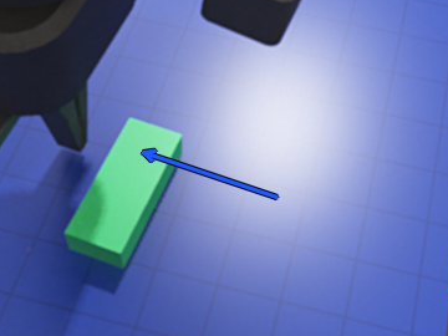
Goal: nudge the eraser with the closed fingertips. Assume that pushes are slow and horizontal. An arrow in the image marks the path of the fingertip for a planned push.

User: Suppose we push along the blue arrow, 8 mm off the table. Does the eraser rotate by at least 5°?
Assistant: Yes.
